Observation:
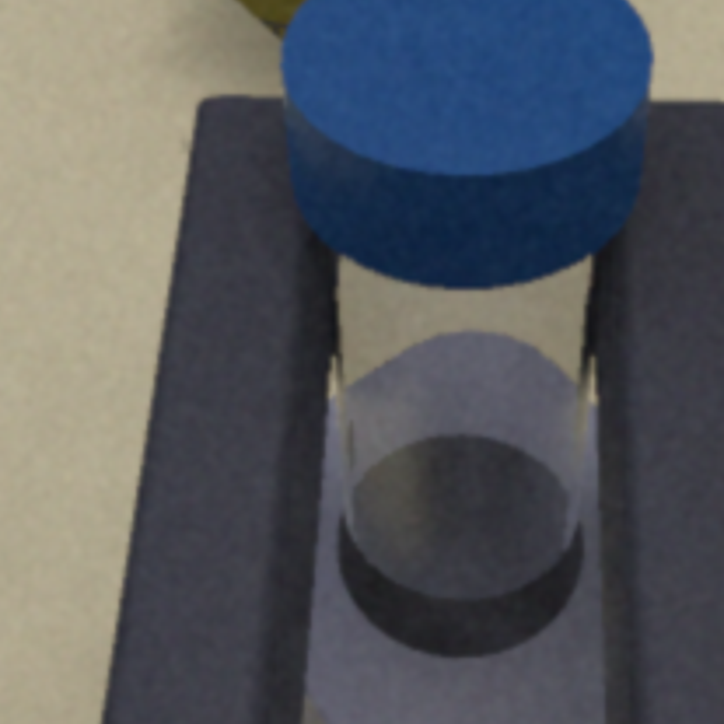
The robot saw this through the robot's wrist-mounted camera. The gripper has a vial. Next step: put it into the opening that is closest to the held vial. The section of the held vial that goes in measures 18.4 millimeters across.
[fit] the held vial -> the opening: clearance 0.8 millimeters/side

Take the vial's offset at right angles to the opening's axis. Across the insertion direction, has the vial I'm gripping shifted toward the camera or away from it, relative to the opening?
It has shifted away from the camera.
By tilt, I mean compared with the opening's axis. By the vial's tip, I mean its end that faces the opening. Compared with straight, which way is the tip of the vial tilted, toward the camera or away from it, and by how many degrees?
Toward the camera, 9°
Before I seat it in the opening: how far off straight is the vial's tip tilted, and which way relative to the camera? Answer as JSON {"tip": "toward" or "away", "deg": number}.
{"tip": "toward", "deg": 9}
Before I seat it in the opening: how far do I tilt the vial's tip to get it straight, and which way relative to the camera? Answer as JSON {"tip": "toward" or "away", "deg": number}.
{"tip": "away", "deg": 9}
